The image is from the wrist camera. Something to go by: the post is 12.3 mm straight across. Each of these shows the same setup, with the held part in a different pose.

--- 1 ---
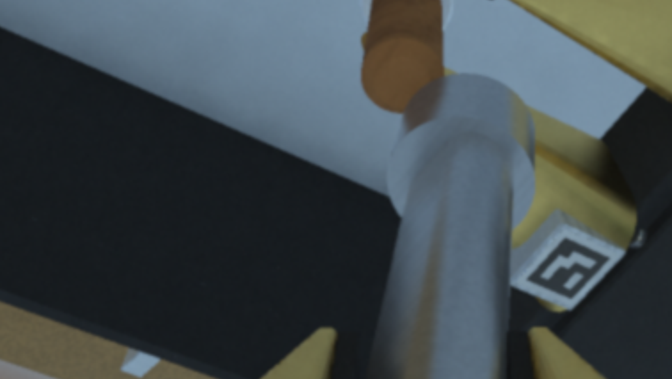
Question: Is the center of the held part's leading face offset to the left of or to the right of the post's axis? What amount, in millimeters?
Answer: Right, 9.5 mm

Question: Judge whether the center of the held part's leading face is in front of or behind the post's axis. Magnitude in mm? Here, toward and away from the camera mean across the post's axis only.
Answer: Behind, 7.8 mm

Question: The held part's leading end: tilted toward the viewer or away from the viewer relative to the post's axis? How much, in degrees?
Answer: Away, 1°

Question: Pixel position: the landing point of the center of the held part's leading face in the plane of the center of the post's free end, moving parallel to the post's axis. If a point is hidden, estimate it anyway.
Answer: (467, 130)

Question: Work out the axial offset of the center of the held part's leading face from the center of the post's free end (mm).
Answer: 1.1 mm

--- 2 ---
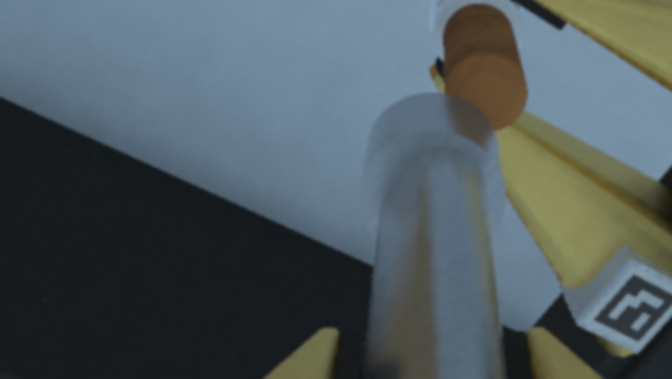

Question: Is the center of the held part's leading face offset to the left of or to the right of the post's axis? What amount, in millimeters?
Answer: Left, 8.5 mm

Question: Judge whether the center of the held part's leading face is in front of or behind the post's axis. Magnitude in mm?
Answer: Behind, 8.1 mm

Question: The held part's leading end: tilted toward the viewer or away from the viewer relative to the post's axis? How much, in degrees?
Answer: 0°

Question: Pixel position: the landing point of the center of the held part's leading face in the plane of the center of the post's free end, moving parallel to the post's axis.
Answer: (432, 153)

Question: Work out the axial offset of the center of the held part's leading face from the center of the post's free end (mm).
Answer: 0.2 mm

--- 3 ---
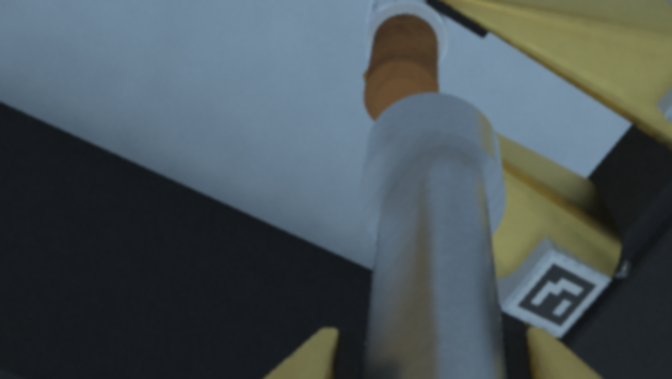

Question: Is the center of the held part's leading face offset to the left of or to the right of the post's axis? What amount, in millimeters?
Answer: Right, 5.2 mm

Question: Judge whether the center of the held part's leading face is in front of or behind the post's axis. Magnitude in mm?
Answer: Behind, 2.3 mm

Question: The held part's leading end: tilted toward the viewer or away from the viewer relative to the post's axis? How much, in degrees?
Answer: 0°

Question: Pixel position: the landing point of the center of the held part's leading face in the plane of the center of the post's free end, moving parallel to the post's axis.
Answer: (432, 116)

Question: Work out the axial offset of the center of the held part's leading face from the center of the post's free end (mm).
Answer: 13.9 mm

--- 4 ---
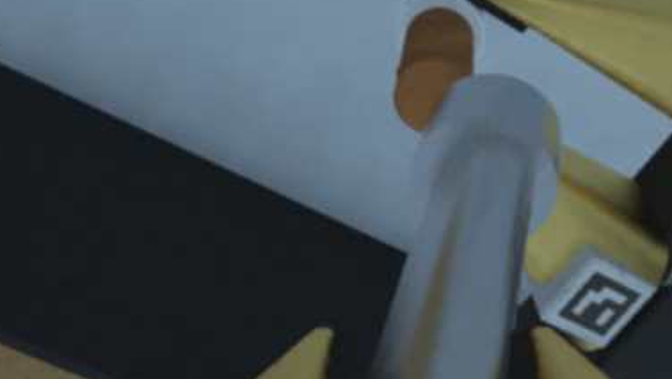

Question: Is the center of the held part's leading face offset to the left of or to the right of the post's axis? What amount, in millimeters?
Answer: Right, 9.3 mm

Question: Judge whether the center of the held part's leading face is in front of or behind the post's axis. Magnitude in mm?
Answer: Behind, 2.4 mm

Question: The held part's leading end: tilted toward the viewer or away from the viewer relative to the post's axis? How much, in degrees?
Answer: Toward, 3°

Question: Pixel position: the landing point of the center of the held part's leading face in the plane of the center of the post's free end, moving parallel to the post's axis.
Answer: (493, 120)

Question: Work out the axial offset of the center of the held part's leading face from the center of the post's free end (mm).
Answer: 4.8 mm

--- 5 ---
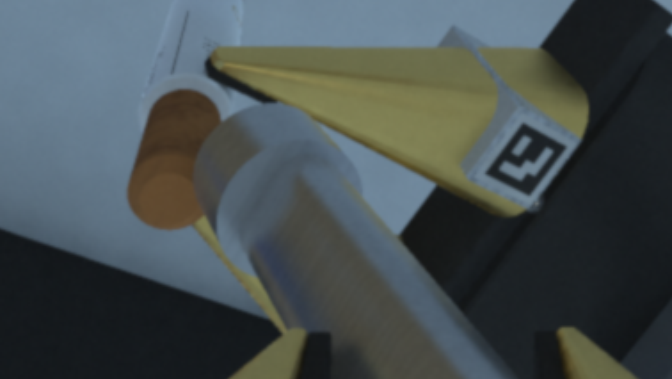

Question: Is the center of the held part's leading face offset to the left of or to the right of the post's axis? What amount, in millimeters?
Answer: Right, 12.6 mm

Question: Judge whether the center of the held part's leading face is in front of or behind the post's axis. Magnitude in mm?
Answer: In front, 7.6 mm

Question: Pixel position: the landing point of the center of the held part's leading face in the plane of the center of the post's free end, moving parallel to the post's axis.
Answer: (262, 158)

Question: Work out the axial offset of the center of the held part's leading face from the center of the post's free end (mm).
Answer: 3.3 mm

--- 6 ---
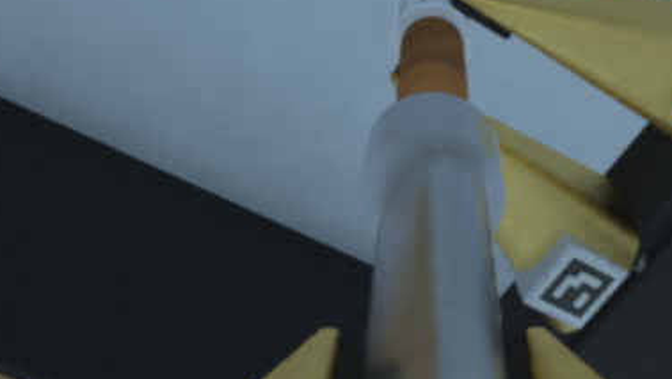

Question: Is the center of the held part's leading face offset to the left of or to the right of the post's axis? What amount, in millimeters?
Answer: 0.0 mm

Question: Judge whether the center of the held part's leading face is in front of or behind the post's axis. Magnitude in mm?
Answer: 0.0 mm

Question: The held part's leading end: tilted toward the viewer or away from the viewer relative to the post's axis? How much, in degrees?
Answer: 0°

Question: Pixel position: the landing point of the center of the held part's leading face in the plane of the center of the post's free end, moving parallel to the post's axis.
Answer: (432, 101)

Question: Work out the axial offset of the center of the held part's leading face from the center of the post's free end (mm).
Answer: 20.1 mm

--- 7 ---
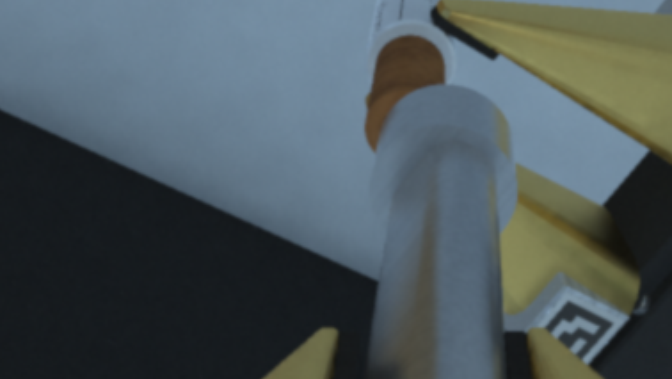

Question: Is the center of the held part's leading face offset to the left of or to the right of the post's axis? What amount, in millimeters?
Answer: Right, 6.1 mm

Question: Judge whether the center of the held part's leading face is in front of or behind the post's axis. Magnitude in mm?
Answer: Behind, 1.2 mm

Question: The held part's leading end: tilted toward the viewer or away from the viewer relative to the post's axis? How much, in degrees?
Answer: Toward, 2°

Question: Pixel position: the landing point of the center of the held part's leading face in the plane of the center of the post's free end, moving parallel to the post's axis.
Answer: (445, 142)

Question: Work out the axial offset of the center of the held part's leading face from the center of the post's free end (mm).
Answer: 1.0 mm
